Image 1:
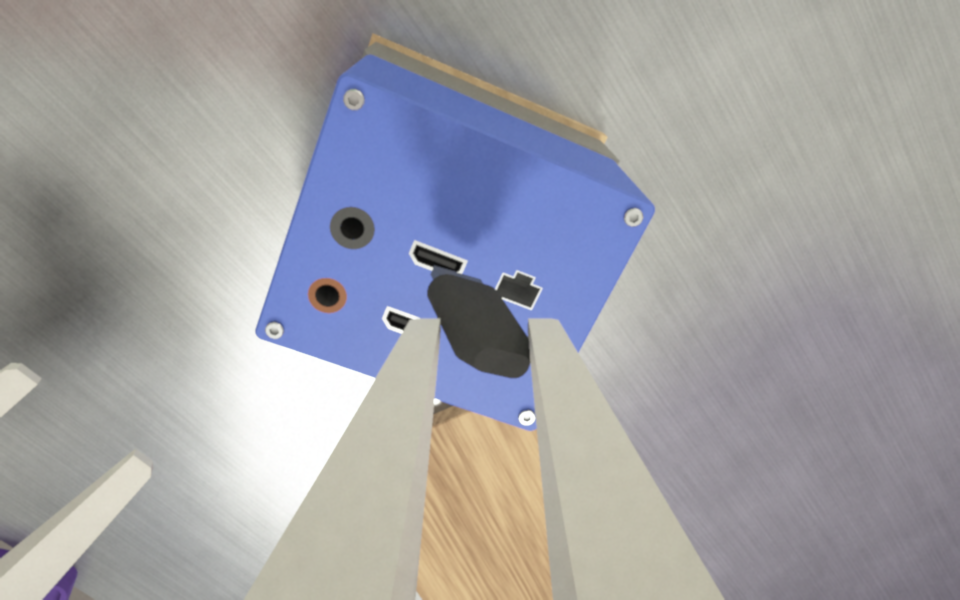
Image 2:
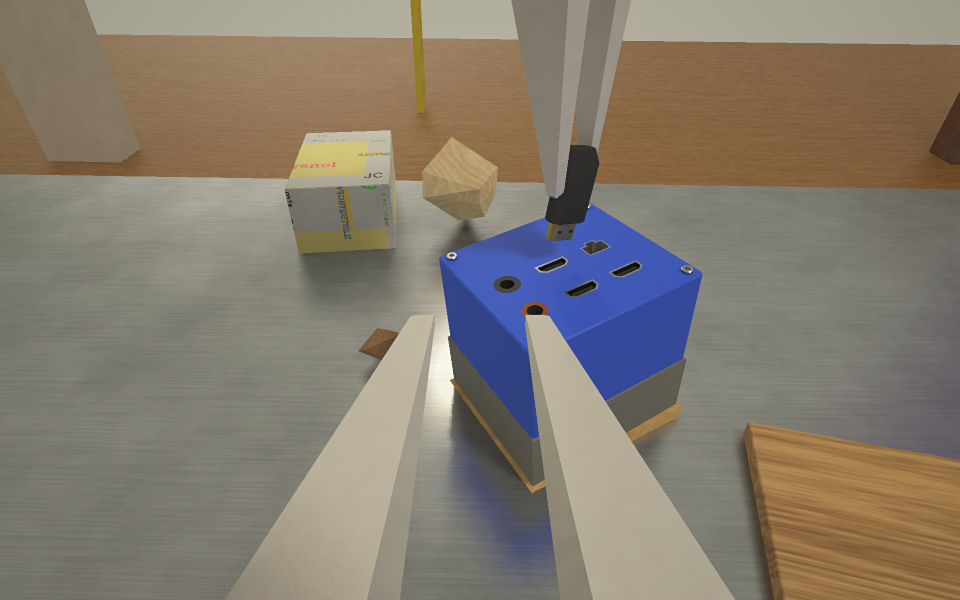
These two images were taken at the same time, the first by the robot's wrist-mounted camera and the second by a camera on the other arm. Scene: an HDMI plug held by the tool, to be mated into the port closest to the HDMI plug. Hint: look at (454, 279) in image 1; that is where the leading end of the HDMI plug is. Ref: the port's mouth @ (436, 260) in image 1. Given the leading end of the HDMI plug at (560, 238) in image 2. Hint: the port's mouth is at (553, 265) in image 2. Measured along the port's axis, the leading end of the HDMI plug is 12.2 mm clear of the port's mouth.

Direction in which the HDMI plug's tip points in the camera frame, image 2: [-0.15, 0.86, 0.50]
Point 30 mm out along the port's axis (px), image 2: (553, 208)
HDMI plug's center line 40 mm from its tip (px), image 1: (500, 359)
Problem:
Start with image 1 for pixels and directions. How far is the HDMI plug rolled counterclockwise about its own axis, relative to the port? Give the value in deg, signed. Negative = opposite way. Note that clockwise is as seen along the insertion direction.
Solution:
-1
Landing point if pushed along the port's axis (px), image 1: (454, 262)
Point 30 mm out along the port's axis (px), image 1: (433, 305)
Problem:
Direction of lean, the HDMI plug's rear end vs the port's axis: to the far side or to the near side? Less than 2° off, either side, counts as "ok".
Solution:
Far side
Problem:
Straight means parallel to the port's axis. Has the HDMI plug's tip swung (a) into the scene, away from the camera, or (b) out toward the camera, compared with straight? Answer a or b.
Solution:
b
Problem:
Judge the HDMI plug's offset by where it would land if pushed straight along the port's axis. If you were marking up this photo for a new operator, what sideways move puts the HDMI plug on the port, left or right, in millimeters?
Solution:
Left, 5 mm
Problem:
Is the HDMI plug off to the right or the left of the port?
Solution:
It's off to the right.
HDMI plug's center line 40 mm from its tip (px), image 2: (581, 151)
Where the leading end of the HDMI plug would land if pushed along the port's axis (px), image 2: (559, 260)
